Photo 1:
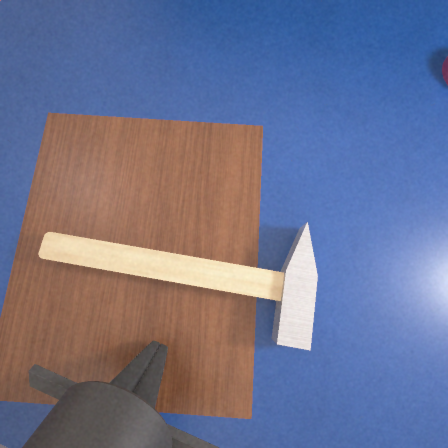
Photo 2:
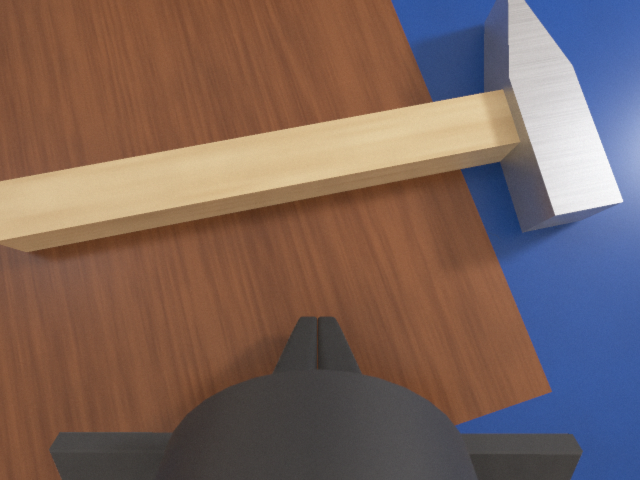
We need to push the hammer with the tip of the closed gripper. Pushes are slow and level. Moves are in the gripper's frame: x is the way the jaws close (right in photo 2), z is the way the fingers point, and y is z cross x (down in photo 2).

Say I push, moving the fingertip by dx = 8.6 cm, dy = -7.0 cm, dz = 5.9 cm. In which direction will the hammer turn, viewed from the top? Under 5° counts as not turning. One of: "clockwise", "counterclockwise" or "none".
clockwise
